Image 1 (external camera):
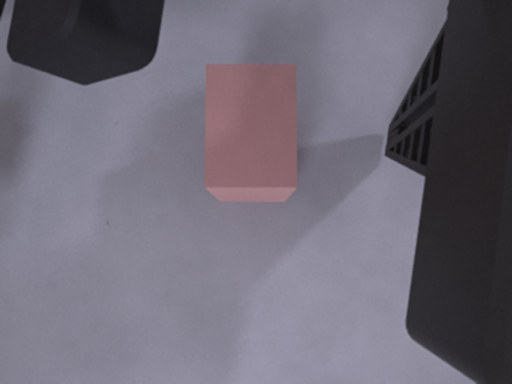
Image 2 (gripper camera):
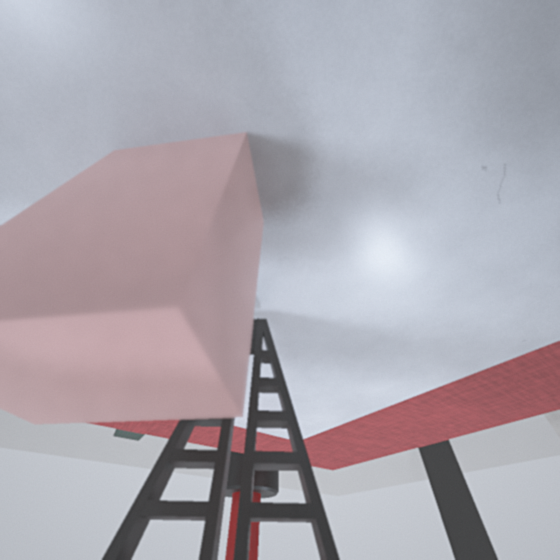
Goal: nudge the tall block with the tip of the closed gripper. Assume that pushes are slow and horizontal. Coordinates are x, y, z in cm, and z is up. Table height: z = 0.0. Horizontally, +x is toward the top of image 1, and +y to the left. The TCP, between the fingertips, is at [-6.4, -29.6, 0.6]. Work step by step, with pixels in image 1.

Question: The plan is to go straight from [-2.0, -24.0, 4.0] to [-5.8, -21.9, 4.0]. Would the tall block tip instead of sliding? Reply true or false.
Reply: Center of mass: [251, 144]
Path: [265, 9] to [209, 106]
The push is 4.0 cm up, and the edge of the base is 2.3 cm past the center of mass.
Tipping takes table friction over about 0.6, and most tables have less.
Answer: false
